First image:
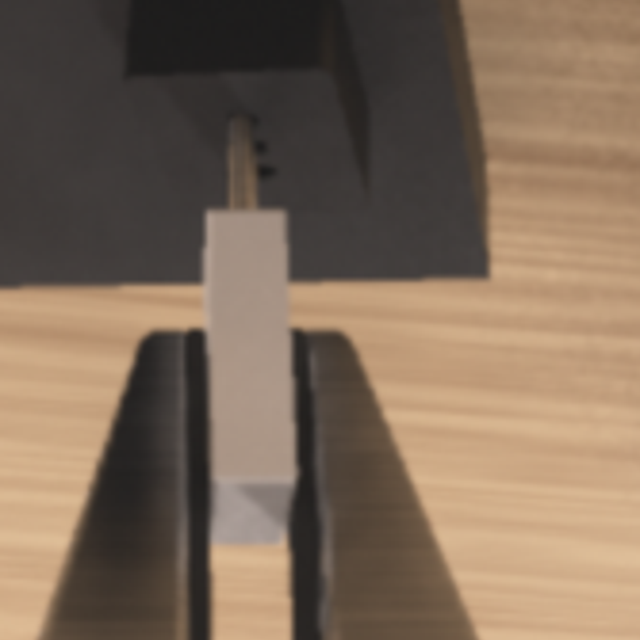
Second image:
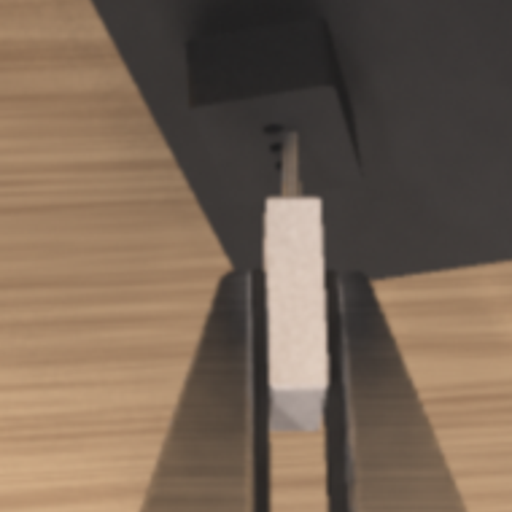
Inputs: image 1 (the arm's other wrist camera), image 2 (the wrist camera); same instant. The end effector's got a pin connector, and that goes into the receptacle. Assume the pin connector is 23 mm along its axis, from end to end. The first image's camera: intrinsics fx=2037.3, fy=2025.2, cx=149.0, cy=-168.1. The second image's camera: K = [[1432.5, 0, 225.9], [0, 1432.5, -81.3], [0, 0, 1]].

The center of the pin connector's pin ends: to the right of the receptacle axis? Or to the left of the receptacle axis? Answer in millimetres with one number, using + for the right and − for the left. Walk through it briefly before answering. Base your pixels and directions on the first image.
Leading end at [239, 146], receptacle at [251, 148]
Gap along the axis ≈ 0.2 mm
Pushed straight in, it lands at [239, 143]
Its miss has a component of 11.9 px to the left
Scale that way ≈ 15.94 px/mm
Offset = 11.9 / 15.94 = 0.7 mm
Answer: -0.7
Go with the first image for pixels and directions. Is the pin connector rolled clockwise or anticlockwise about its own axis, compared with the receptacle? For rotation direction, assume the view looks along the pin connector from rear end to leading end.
Clockwise
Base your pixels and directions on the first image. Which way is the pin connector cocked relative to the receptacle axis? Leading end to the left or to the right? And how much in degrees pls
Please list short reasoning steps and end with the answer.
Leading end at [239, 146]
20 mm back along its center line: [248, 461]
If it were straight, that would be at [224, 462]
The difference has a component of 24.1 px to the right
At about 17.59 px/mm, that's 24.1 / 17.59 = 1.4 mm
Its rear end leans asin(1.4 / 20) = 4° that way, so its leading end points to the left
Answer: Left, 4 degrees
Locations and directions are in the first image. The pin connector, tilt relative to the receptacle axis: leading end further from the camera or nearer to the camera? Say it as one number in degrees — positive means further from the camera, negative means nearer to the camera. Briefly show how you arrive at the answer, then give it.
Leading end at [239, 146]
20 mm back along its center line: [248, 461]
If it were straight, that would be at [224, 462]
The difference has a component of 1.3 px nearer to the camera
At about 5.7 px/mm, that's 1.3 / 5.7 = 0.2 mm
Its rear end leans asin(0.2 / 20) = 1° that way, so its leading end points further from the camera
Answer: +1
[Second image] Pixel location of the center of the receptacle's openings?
[280, 148]
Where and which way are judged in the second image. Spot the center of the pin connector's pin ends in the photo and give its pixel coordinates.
[288, 153]
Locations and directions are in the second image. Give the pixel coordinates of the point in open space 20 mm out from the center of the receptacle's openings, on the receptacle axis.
[302, 367]
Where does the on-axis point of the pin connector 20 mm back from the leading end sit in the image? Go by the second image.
[295, 373]
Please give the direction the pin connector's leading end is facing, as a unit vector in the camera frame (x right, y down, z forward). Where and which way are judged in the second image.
[0.00, -0.81, 0.59]
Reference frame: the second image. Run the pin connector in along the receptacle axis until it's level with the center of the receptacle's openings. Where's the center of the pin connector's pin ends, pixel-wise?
[288, 150]
